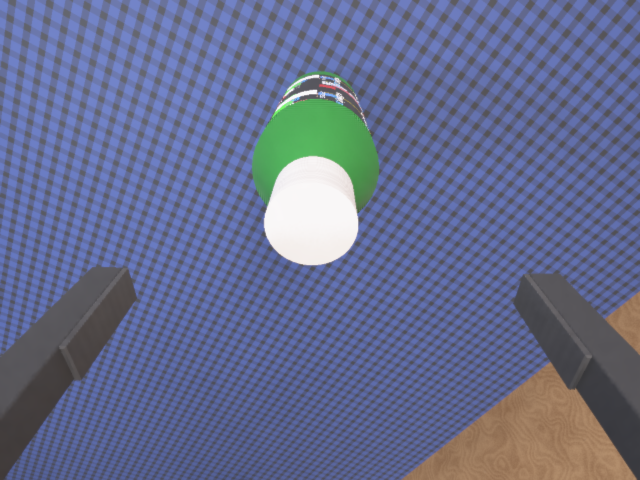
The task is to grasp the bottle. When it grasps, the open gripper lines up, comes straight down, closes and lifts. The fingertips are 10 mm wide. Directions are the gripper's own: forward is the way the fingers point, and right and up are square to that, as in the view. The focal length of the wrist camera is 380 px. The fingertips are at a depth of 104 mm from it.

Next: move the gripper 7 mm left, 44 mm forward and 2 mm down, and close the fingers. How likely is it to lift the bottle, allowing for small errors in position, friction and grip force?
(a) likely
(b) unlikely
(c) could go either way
c

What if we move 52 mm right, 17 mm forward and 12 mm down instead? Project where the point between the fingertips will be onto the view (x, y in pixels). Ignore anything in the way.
(484, 286)

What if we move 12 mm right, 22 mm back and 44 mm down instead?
(364, 460)

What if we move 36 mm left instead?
(193, 283)

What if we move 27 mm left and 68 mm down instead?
(249, 434)

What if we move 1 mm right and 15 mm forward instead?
(328, 256)

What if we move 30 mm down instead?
(323, 362)

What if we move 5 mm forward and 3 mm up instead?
(324, 265)
